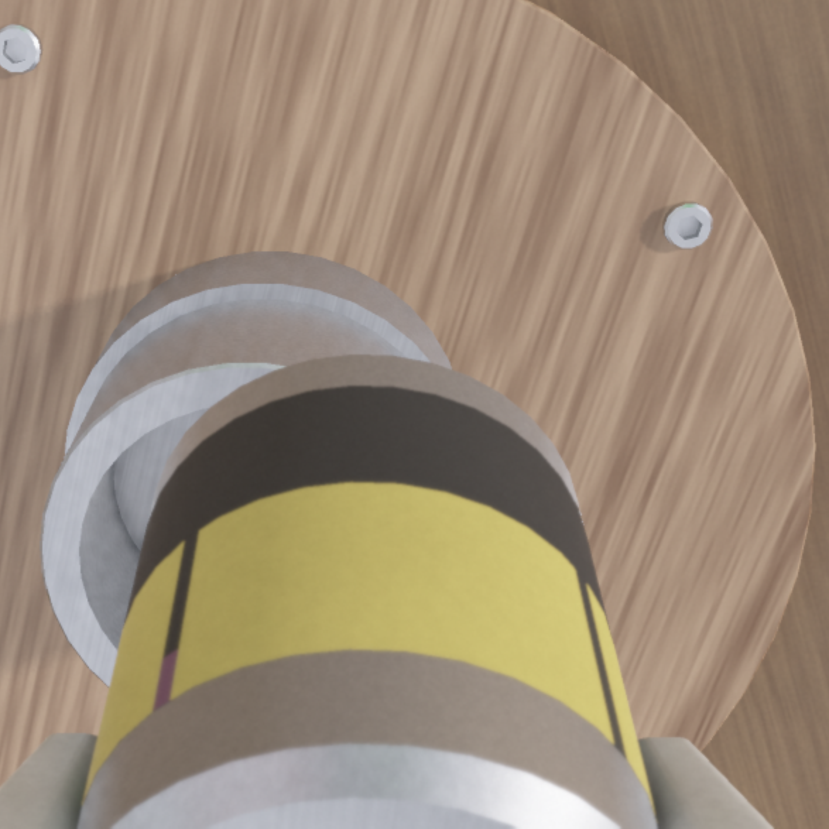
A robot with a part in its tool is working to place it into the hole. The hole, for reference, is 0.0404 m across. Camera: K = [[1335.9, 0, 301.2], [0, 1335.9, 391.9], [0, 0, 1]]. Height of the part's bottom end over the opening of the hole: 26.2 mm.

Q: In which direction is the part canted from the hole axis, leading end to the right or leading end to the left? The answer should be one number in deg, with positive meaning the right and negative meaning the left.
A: -1.1
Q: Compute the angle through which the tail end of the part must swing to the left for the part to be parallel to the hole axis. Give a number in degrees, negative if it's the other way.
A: 1.1
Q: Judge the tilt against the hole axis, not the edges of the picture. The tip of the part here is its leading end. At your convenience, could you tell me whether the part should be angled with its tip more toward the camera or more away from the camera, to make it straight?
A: Away
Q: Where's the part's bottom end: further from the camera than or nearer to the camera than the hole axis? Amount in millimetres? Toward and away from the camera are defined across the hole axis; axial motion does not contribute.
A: Nearer, 20 mm
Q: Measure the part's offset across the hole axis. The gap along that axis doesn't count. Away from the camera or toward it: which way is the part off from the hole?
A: toward
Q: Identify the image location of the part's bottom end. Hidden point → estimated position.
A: [363, 528]
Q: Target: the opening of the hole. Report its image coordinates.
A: [252, 566]
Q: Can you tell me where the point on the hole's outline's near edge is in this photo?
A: [265, 405]
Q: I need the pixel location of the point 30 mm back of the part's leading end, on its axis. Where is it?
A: [365, 775]
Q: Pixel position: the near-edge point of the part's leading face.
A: [384, 364]
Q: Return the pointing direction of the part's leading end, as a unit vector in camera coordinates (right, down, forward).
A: [0.04, -0.51, 0.86]
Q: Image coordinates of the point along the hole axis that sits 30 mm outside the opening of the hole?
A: [227, 720]
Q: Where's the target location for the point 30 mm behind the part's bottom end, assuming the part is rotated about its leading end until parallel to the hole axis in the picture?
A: [363, 724]
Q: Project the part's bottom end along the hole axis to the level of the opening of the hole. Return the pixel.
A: [364, 418]
